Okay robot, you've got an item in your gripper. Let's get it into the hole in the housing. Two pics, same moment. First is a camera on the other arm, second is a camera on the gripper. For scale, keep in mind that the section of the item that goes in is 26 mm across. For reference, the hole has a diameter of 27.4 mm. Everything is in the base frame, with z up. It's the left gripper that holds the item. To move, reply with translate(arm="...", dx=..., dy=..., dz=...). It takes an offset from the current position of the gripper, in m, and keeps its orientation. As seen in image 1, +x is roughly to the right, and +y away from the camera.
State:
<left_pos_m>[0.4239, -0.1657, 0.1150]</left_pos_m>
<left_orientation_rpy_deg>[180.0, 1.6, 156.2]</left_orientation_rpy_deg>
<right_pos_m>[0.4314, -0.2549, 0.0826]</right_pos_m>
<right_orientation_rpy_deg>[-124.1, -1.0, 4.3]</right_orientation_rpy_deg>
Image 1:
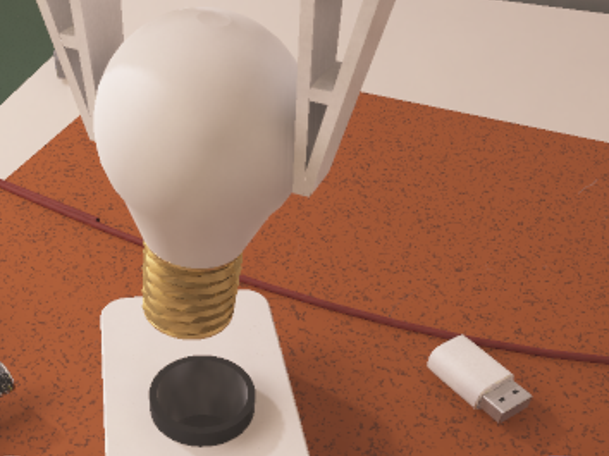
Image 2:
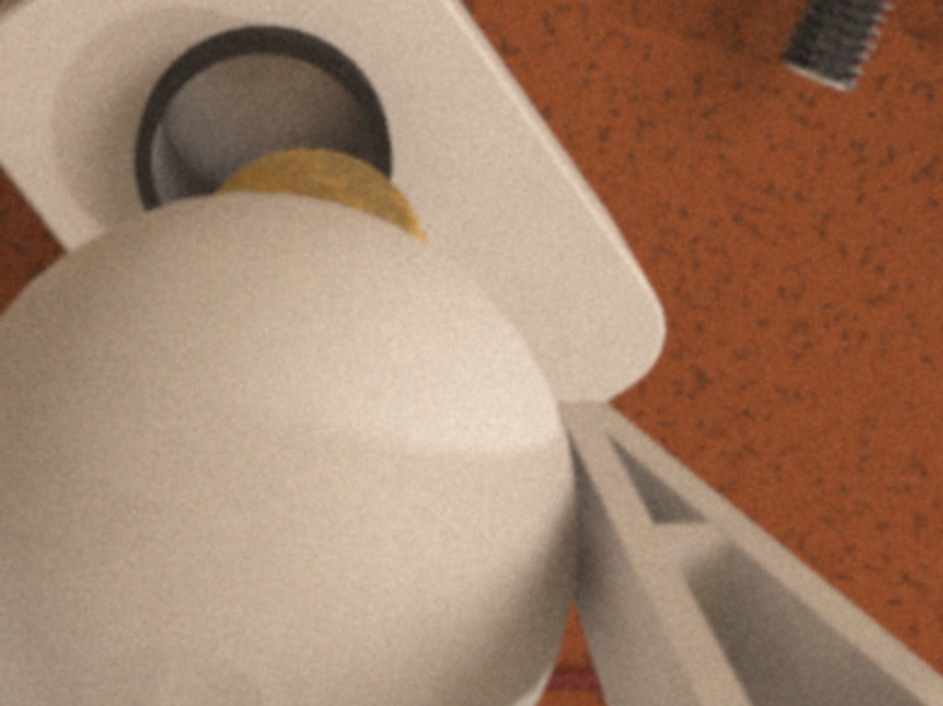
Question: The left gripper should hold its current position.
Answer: translate(arm="left", dx=0.0000, dy=0.0000, dz=0.0000)
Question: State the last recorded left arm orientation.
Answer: [180.0, 1.6, 156.2]
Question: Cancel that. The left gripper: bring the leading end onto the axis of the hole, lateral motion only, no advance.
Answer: translate(arm="left", dx=0.0041, dy=-0.0041, dz=0.0000)
